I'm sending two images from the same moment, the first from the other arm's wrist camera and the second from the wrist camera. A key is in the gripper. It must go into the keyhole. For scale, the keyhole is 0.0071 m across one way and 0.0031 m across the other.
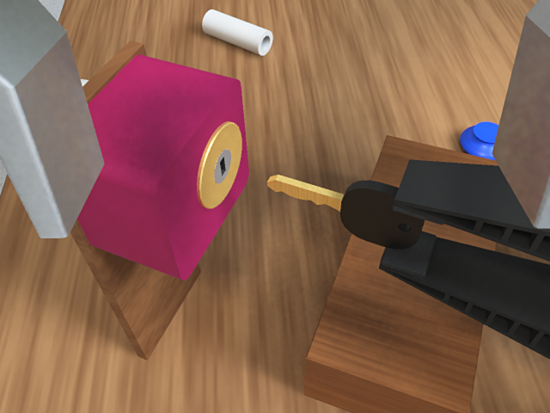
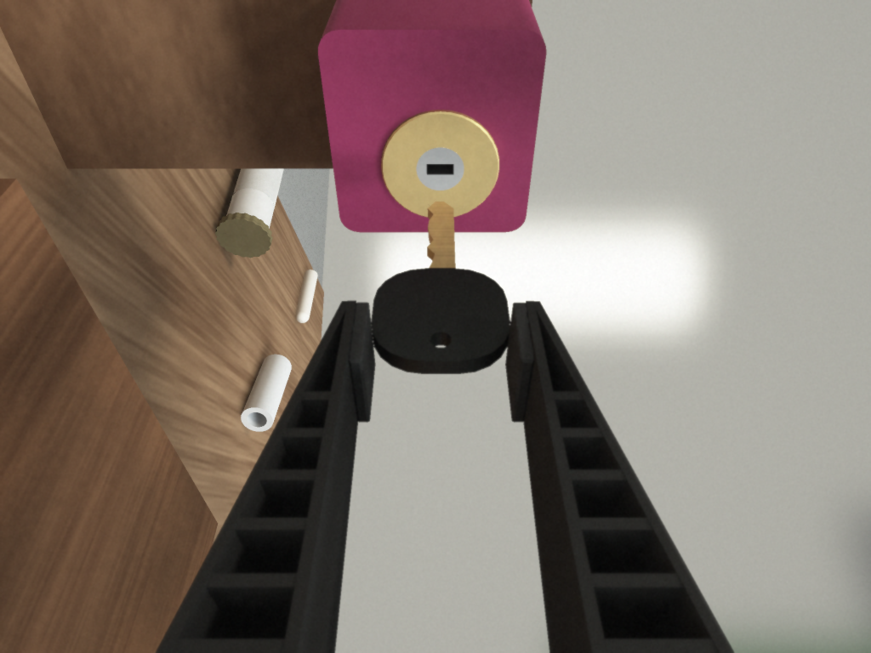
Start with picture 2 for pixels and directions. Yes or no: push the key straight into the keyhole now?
Yes. It's lined up and straight, so slide it straight in.
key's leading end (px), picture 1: x=268, y=181
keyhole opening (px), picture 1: x=222, y=166
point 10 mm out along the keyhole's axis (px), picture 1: x=248, y=174
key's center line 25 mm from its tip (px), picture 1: x=338, y=202
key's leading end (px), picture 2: x=439, y=206
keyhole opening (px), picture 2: x=440, y=169
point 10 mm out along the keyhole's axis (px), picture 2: x=440, y=189
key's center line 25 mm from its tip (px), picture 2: x=440, y=270
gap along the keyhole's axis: 18 mm
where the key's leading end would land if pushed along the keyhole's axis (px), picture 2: x=439, y=169
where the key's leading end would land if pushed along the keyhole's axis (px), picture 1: x=222, y=167
